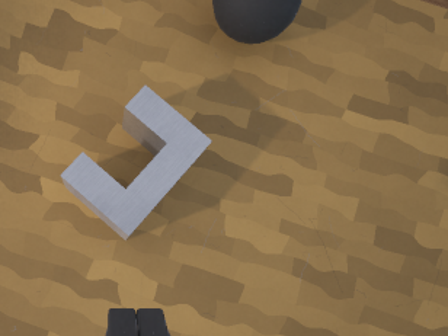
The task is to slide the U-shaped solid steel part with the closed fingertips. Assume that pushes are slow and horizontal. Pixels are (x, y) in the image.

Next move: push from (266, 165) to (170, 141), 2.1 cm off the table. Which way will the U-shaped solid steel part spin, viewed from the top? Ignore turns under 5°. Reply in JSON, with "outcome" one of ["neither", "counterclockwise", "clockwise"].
{"outcome": "counterclockwise"}

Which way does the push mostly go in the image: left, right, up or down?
left
